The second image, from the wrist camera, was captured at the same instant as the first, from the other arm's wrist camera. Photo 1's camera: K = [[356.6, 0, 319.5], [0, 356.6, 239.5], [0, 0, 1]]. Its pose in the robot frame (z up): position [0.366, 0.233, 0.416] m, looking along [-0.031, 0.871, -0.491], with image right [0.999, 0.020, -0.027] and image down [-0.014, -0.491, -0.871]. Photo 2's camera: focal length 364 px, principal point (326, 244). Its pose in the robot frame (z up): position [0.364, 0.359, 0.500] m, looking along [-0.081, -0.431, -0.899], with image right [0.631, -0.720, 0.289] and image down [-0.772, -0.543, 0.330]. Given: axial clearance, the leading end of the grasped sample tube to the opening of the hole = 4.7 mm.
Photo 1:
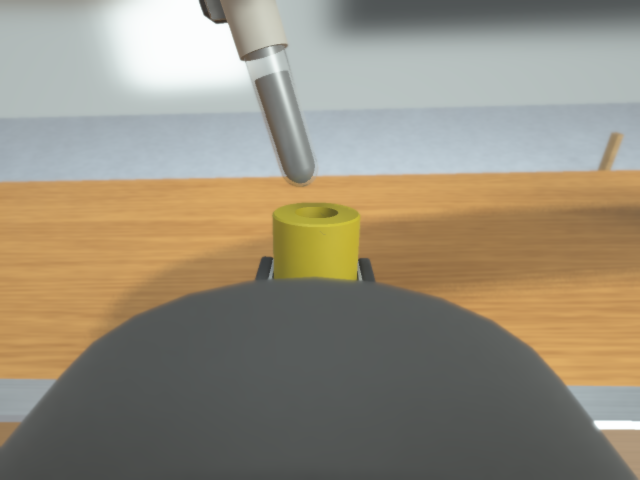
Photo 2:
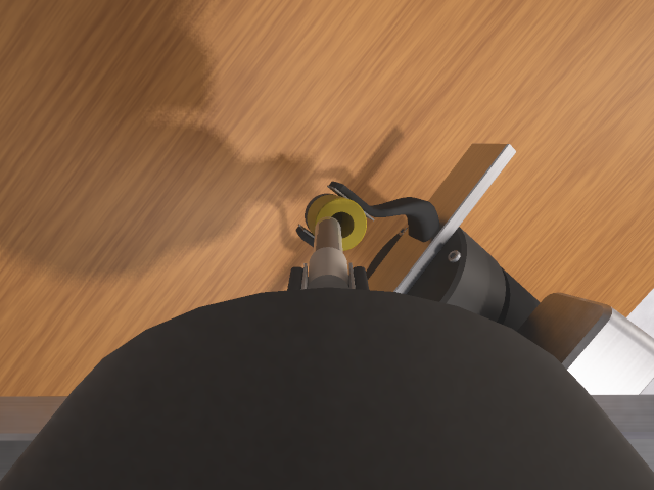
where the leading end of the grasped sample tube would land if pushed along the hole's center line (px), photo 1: (304, 206)
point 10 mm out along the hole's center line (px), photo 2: (348, 229)
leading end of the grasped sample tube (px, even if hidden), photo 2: (327, 224)
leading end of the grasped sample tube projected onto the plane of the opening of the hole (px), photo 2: (325, 222)
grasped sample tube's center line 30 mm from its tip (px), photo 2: (328, 267)
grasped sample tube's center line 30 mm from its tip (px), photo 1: (260, 41)
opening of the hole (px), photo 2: (341, 225)
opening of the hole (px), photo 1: (316, 212)
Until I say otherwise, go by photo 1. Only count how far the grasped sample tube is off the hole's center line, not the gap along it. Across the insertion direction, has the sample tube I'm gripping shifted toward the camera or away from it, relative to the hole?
It has shifted away from the camera.
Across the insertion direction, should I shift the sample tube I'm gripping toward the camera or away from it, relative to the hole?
I should shift it toward the camera.
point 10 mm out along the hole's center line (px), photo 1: (317, 165)
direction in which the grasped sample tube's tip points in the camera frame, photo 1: [0.28, 0.90, 0.32]
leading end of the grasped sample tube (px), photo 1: (304, 185)
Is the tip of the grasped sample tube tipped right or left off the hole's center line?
right
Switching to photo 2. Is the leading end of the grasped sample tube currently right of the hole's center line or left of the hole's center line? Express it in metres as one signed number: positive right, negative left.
-0.0057
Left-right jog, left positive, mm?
-5.7 mm
